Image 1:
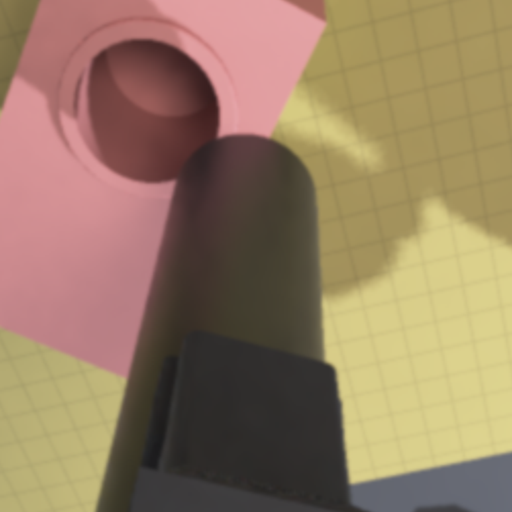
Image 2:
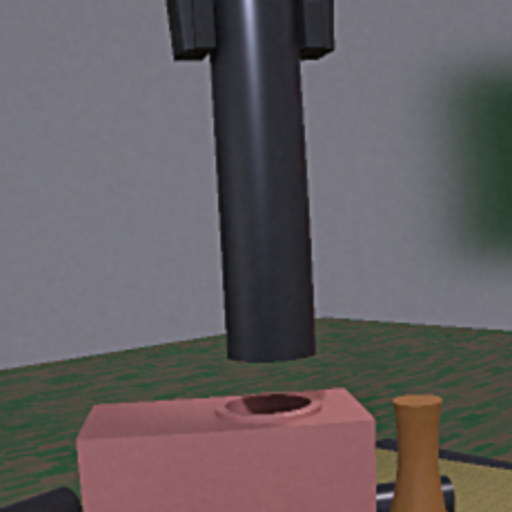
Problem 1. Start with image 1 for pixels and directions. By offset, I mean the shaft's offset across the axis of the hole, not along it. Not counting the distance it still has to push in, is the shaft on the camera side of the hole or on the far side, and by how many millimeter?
On the far side, 5 mm.

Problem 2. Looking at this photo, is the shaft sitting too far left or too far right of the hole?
It's sitting too far right.

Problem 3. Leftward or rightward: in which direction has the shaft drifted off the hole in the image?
Rightward
